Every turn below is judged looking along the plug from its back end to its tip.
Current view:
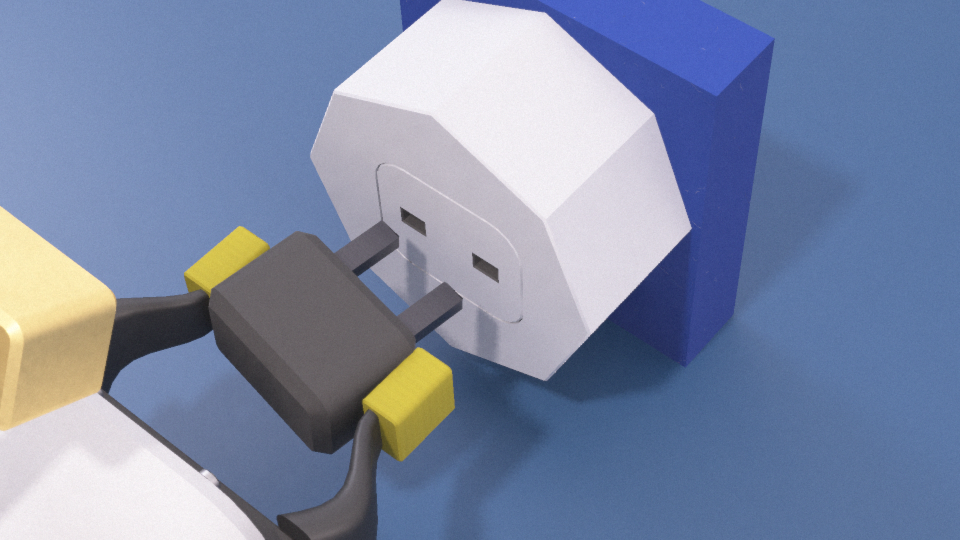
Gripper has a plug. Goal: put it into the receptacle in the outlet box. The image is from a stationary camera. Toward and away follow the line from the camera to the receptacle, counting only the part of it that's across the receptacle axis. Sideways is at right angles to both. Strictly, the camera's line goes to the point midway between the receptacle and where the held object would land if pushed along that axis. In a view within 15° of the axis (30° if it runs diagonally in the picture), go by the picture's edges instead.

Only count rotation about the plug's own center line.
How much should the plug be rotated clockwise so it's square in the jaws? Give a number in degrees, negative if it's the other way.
-6.2
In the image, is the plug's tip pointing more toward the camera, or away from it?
away
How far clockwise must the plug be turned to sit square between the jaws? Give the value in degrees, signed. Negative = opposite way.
-6.2
